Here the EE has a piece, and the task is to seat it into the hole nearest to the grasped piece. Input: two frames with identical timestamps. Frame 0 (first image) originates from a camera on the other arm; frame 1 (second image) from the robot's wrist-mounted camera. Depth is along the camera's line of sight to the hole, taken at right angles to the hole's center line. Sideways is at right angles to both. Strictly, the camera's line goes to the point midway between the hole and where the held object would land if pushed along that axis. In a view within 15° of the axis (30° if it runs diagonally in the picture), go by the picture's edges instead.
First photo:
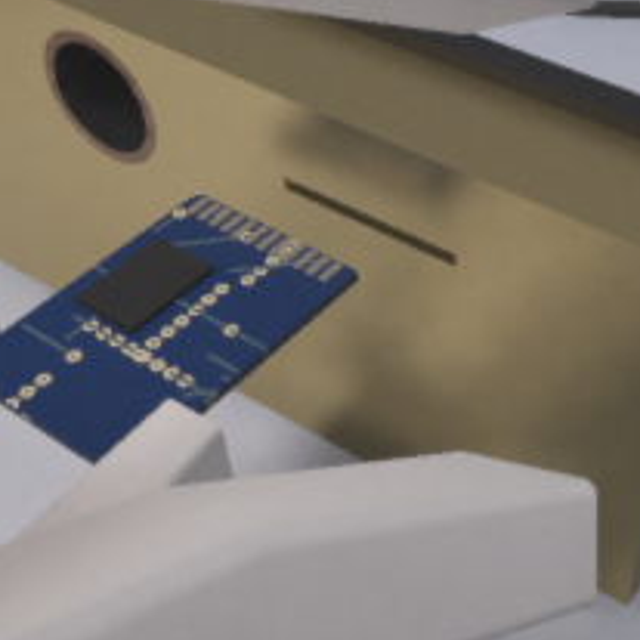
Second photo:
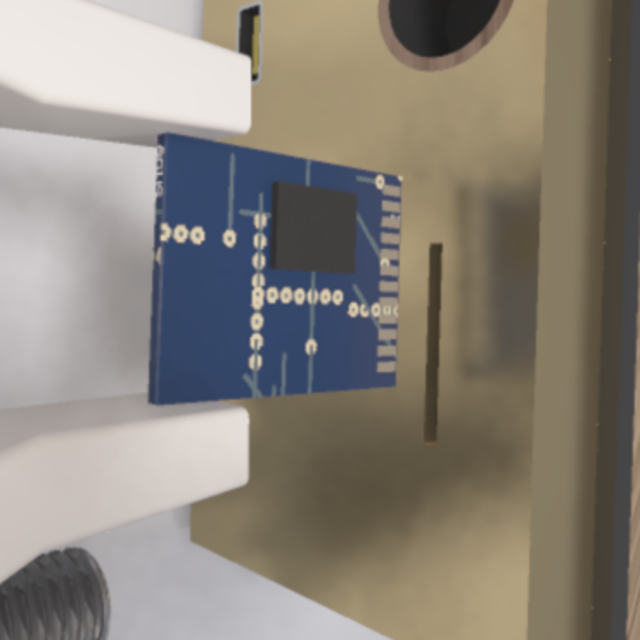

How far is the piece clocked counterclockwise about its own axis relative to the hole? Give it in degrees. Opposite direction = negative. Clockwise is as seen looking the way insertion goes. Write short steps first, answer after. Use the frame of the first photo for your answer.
Across its leading end, its midline runs from [200, 196] to [359, 274]
Matched to the hole, that would run from [199, 193] to [359, 277]
So it's rolled about 2° counterclockwise
Answer: 2

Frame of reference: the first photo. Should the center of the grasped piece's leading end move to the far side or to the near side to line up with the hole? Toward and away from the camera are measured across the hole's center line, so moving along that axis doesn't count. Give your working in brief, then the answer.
The first photo: leading end at [276, 233], hole at [367, 220]
The second photo: leading end at [394, 281], hole at [433, 344]
Let g be the gap along the axis, d the offset away from the first photo's camera, and s the offset downward in the first photo
s ≈ -6.1 mm
In the first photo it looks 9.4 mm out along the axis: 0.81 g + 0.58 d + 0.01 s = 9.4
In the second photo it looks -8.4 mm across the axis (down is positive): -0.75 d + 0.66 s = -8.4
Solving: g = 7.5 mm, d = 5.8 mm
Answer: Near side

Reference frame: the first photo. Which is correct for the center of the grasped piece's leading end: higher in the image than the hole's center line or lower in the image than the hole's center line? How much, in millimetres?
6.1 mm higher

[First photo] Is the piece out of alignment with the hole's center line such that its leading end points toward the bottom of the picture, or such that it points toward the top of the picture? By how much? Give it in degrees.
2 deg down
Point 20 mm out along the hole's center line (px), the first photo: [261, 314]
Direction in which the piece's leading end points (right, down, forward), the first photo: [0.58, -0.53, 0.62]
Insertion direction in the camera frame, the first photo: [0.55, -0.55, 0.63]
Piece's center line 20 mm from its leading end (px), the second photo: [283, 275]
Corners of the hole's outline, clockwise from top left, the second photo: [429, 242], [442, 242], [436, 446], [423, 443]
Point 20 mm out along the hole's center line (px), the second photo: [332, 353]
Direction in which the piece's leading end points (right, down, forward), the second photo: [0.78, 0.05, 0.62]
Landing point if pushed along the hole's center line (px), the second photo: [429, 281]
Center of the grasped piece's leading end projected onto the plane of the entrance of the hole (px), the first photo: [315, 201]
